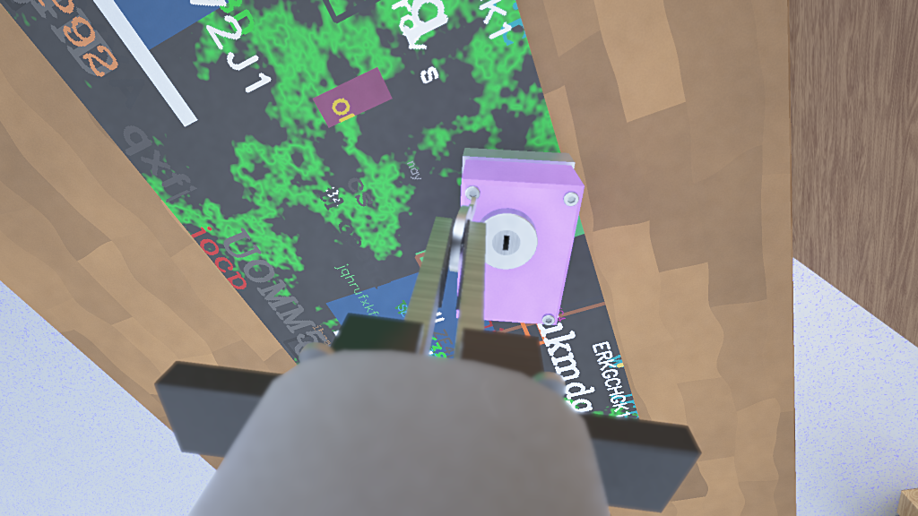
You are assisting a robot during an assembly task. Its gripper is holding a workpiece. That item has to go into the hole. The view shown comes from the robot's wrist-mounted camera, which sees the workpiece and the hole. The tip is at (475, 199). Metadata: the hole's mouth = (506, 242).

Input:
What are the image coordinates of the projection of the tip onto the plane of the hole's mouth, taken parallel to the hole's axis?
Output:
(475, 198)
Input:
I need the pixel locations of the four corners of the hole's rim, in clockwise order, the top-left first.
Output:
(504, 235), (509, 235), (508, 250), (502, 250)
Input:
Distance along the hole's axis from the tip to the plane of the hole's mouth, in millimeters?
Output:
1.6 mm
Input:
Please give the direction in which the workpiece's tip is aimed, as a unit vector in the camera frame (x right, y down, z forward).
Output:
[0.17, -0.51, 0.84]
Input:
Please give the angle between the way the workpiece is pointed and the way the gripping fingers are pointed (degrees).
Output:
6°
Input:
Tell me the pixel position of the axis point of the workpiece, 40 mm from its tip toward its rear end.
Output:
(458, 243)
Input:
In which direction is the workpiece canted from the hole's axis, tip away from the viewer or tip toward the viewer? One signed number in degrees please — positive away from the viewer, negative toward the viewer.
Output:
-2
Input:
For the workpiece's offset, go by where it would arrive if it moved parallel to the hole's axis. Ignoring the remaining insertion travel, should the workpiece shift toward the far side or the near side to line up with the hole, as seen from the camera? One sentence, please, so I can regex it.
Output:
It should shift toward the far side.
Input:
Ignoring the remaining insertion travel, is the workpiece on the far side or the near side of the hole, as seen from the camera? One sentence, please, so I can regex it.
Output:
It is on the near side.
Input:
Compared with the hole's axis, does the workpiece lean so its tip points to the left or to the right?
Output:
right
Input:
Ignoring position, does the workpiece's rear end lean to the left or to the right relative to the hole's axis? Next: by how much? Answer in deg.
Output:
left, 6°
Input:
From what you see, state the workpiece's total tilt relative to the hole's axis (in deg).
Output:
6°
